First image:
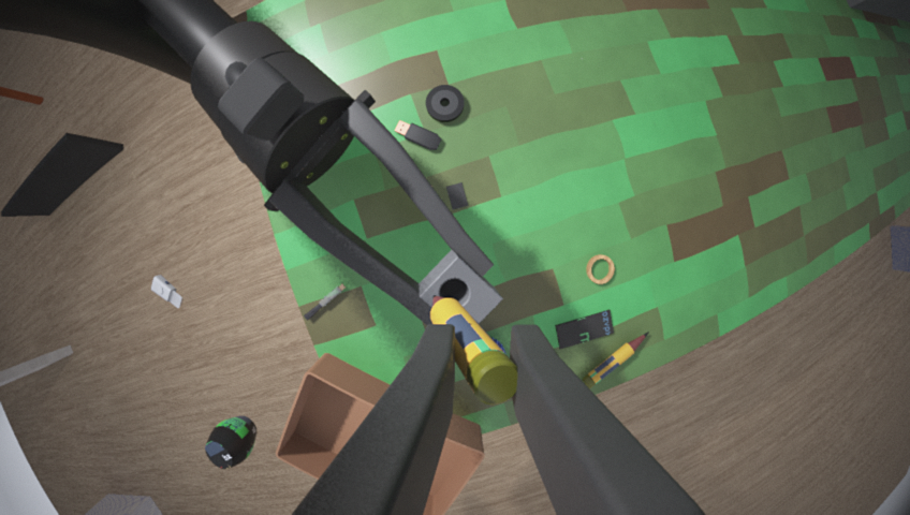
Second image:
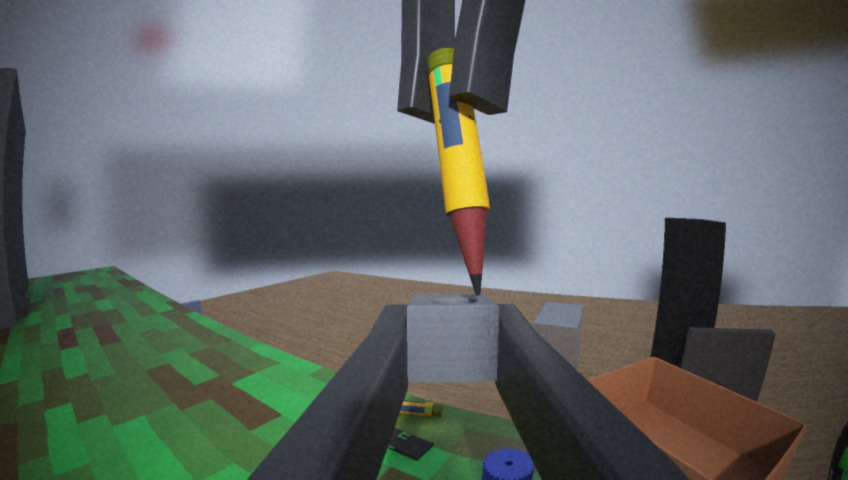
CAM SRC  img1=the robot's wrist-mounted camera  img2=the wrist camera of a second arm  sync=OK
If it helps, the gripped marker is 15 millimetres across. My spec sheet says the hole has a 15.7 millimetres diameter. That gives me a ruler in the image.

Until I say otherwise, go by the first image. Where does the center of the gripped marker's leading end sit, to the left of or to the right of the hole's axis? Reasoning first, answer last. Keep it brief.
Leading end at (434, 296), hole at (454, 293)
Gap along the axis ≈ 2.6 mm
Pushed straight in, it lands at (434, 294)
Its miss has a component of 20.1 px to the left
Scale that way ≈ 1.92 px/mm
Offset = 20.1 / 1.92 = 10.5 mm
Final answer: left
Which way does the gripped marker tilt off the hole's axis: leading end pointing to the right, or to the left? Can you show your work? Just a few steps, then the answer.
Leading end at (434, 296)
50 mm back along its center line: (460, 332)
If it were straight, that would be at (441, 334)
The difference has a component of 18.9 px to the right
At about 2.57 px/mm, that's 18.9 / 2.57 = 7.4 mm
Its tail end leans asin(7.4 / 50) = 9° that way, so its leading end points to the left
Final answer: left
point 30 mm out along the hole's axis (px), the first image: (461, 312)
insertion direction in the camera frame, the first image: [-0.13, -0.20, 0.97]
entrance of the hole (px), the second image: (453, 300)
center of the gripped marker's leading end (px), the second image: (478, 295)
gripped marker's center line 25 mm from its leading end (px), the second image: (469, 221)
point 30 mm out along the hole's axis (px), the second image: (453, 214)
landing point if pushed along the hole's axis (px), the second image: (478, 303)
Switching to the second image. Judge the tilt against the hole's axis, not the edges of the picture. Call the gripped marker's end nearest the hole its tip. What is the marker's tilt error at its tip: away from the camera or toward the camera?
The tip is off by 5° toward the camera.
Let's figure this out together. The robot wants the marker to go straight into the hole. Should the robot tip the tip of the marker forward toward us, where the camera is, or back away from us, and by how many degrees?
Back away from us, 5 degrees.
